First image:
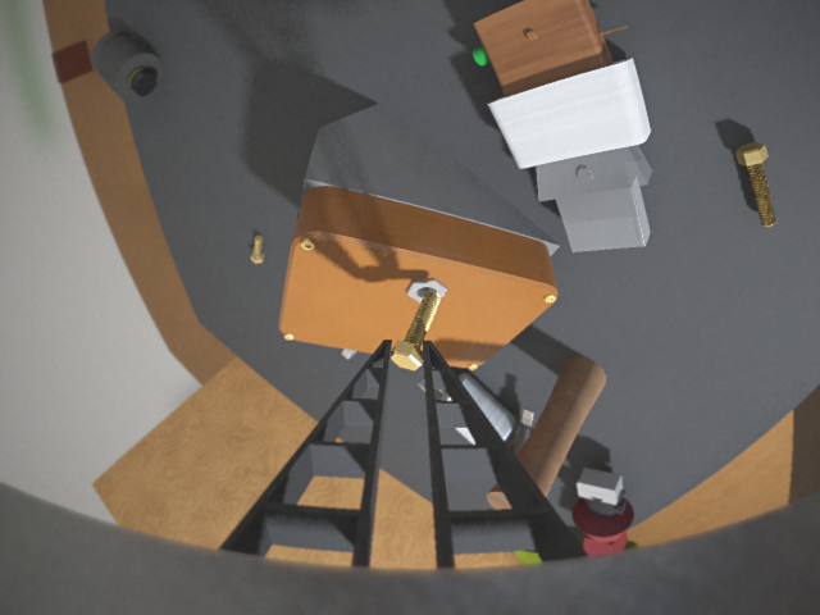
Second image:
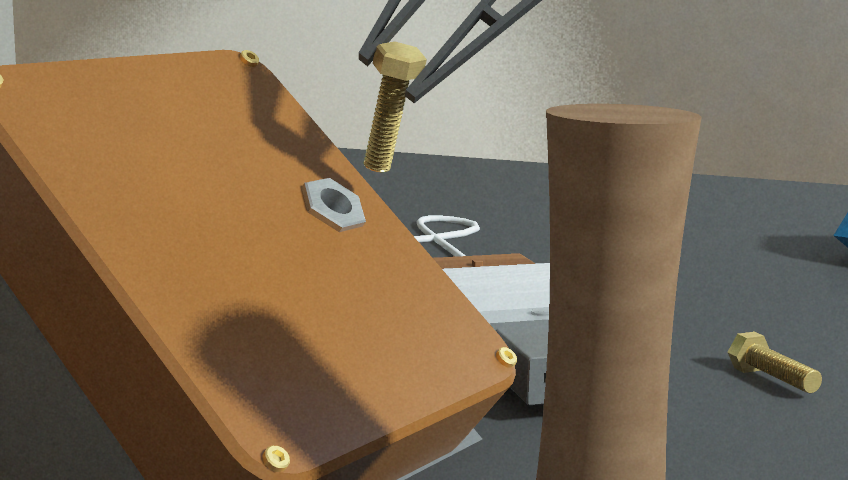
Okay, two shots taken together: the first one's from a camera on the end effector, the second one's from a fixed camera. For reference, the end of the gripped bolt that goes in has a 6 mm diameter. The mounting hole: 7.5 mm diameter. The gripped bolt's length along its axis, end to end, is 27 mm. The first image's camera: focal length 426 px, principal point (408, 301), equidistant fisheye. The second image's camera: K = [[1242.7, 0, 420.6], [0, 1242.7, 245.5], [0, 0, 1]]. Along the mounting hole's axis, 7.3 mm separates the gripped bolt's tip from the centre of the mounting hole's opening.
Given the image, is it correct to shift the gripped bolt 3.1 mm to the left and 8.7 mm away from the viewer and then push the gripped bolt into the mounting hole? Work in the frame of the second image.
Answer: No. That move goes the wrong way. Tilt the gripped bolt's rear end 19.8° to the right and 5.2° toward the viewer, pivoting on its tip. Shift the gripped bolt 3.1 mm to the left and 8.7 mm toward the viewer. Then guide it straight in.
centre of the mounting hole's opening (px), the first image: (426, 292)
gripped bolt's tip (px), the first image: (433, 296)
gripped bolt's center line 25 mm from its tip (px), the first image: (406, 357)
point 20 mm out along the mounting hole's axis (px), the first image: (427, 341)
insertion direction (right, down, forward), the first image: [0.02, -0.84, 0.54]
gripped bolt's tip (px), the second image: (376, 166)
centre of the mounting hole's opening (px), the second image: (336, 200)
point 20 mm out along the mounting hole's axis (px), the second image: (381, 132)
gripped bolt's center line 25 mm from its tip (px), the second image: (400, 57)
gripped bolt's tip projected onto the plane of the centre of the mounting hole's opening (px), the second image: (360, 190)
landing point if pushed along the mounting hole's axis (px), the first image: (432, 278)
